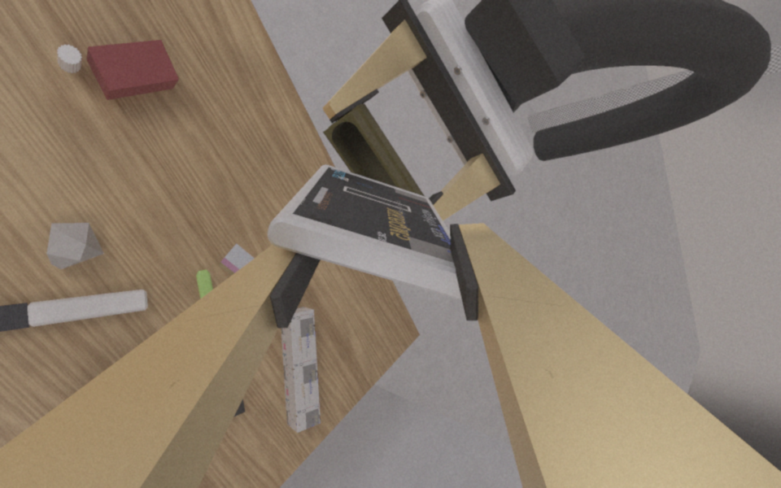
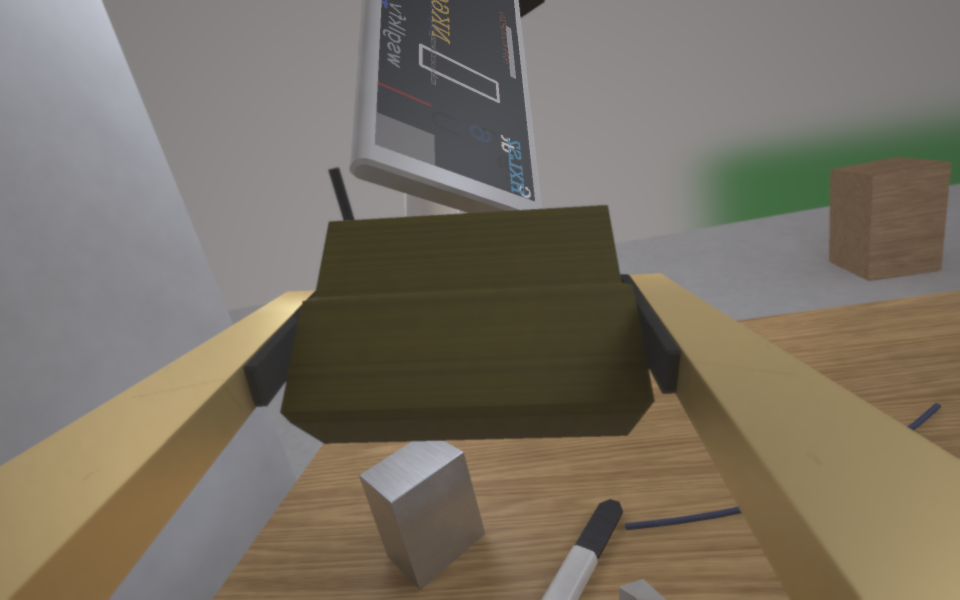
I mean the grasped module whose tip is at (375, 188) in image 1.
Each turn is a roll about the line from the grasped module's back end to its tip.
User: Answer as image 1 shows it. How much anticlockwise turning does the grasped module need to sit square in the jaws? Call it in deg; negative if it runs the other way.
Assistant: 23
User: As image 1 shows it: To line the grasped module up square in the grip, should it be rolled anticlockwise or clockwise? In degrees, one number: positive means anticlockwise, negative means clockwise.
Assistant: 23
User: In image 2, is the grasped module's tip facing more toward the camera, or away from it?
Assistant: toward
